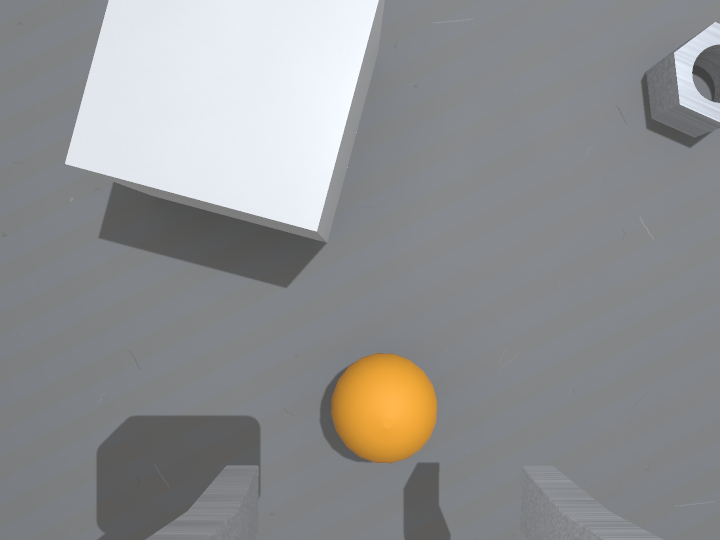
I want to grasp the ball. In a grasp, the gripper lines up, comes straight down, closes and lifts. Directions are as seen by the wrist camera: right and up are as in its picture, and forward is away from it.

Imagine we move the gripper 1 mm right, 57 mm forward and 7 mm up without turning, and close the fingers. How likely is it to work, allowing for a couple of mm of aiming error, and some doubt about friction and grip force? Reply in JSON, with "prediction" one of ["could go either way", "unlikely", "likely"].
{"prediction": "likely"}
